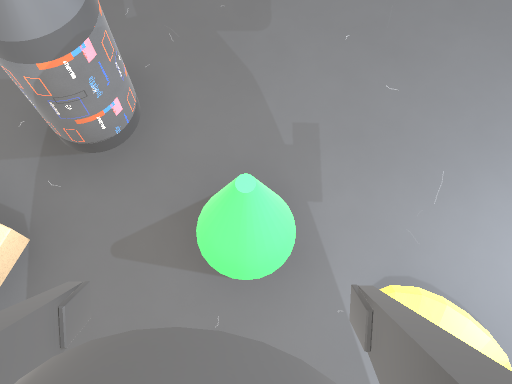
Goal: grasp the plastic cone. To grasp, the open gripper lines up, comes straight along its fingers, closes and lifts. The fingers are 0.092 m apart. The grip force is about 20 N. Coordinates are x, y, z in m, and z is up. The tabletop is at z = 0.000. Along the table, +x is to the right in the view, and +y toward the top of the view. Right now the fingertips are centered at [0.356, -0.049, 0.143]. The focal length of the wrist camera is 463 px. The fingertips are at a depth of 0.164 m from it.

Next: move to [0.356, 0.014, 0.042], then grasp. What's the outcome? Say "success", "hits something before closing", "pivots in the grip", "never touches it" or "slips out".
success

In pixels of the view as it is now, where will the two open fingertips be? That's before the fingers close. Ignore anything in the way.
[157, 218] and [308, 220]

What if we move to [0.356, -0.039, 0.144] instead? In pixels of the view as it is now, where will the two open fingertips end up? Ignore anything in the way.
[94, 270] and [348, 273]

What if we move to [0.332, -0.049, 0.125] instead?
[43, 305] and [279, 308]

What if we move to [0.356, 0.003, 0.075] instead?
[144, 218] and [316, 220]

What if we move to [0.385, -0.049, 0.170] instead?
[158, 286] and [461, 290]

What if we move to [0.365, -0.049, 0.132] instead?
[123, 303] and [366, 306]
